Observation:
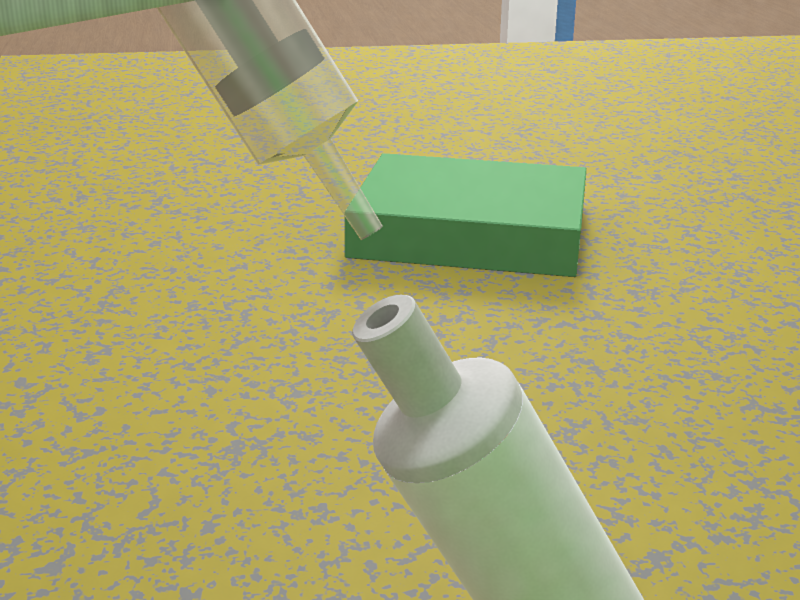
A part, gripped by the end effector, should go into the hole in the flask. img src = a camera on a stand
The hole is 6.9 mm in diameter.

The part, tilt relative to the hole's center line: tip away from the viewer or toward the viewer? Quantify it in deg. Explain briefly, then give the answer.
If it were straight, the part would be seen about 67° from end-on
It's seen about 85° from end-on
Its tail end leans 85 - 67 = 18° away from the viewer, so its tip points toward the viewer
Final answer: toward, 18 degrees

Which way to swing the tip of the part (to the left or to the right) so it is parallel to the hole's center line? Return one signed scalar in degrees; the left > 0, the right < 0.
1

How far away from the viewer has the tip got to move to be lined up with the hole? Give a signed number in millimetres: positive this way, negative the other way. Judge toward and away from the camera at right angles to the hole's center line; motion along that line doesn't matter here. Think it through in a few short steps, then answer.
Tip at (371, 232), hole at (382, 316)
Gap along the axis ≈ 12.6 mm
Pushed straight in, it lands at (403, 285)
Its miss has a component of 15.1 px away from the viewer
Scale that way ≈ 2.4 px/mm
Offset = 15.1 / 2.4 = 6.3 mm
Final answer: -6.3

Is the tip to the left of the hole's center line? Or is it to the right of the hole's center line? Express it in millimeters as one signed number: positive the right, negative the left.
6.4

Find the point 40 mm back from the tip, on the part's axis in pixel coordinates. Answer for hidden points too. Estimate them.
(251, 44)

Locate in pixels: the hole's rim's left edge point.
(366, 326)

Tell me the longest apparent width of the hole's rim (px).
37 px

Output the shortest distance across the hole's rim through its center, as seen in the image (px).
17 px

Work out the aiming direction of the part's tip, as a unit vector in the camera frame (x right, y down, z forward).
[0.53, 0.83, 0.15]

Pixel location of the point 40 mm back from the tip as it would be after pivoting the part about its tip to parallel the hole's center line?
(257, 45)

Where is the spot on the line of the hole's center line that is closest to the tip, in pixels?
(349, 263)
